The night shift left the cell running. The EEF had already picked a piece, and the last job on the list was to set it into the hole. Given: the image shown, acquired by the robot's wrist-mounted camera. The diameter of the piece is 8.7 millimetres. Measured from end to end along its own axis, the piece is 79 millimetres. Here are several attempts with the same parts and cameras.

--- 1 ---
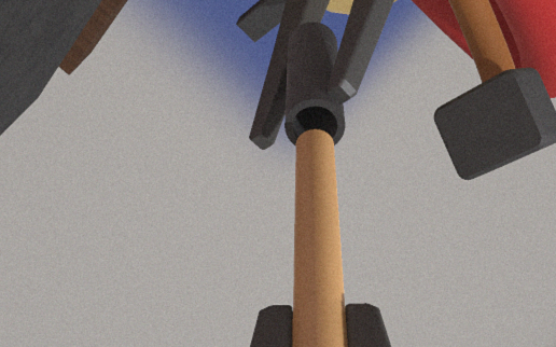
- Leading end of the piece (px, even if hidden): (314, 143)

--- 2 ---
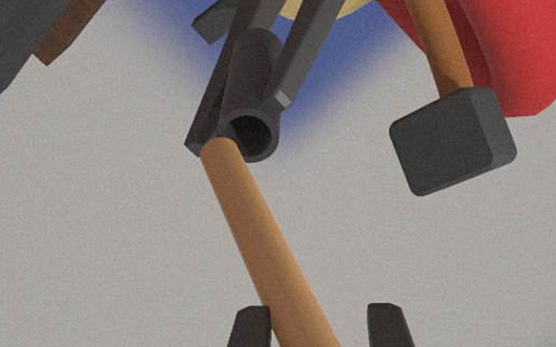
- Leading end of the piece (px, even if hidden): (217, 151)

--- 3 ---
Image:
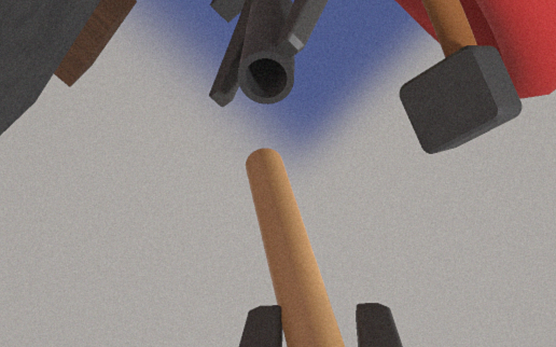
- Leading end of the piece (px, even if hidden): (263, 162)

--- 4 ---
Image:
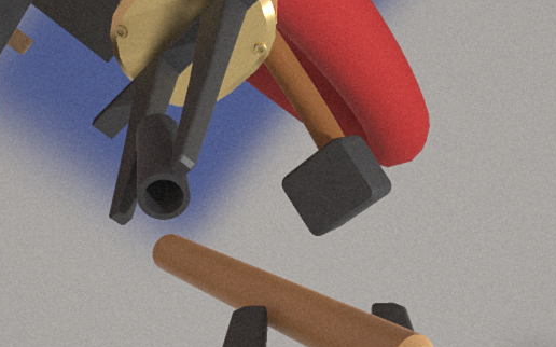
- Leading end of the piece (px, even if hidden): (168, 251)

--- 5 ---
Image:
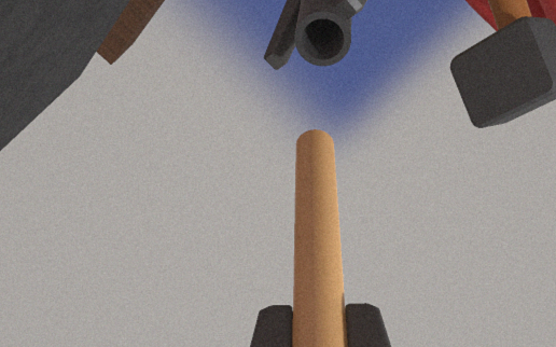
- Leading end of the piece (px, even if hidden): (314, 143)

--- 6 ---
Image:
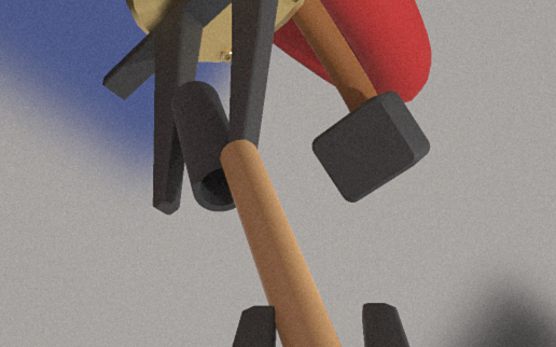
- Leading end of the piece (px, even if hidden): (238, 154)
